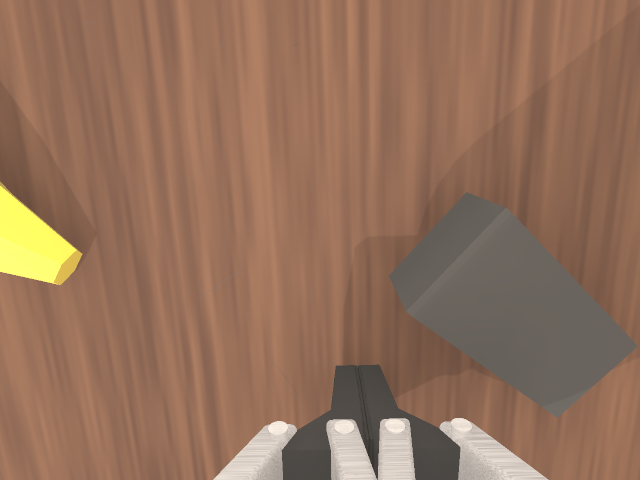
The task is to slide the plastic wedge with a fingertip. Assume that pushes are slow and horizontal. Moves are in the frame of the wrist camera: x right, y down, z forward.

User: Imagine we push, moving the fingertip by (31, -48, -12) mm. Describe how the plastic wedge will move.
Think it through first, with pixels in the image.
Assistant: The push goes from (357, 391) to (475, 231).
In the image, it goes mostly up.
The center of mass is at (502, 301). Projected to the push's height, it's at (495, 295).
The push's line passes left of the center of mass.
Pushing up, left of the center of mass, turns it clockwise.
Answer: It slides, and turns clockwise by about 55° (seen from above).
